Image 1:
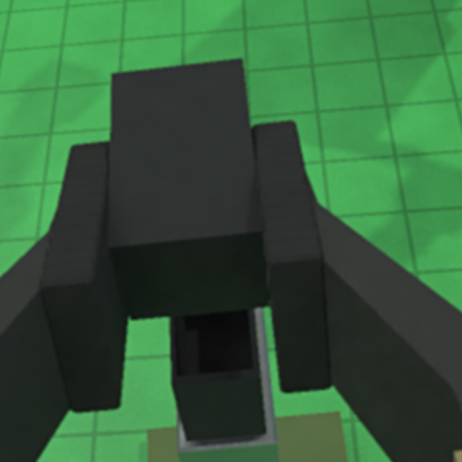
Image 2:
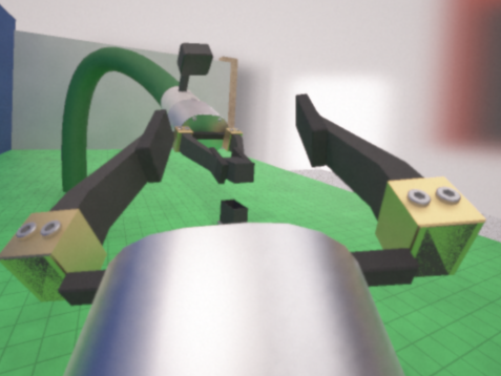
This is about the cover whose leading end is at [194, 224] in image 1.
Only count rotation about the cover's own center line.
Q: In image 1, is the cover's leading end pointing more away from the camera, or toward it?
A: Away
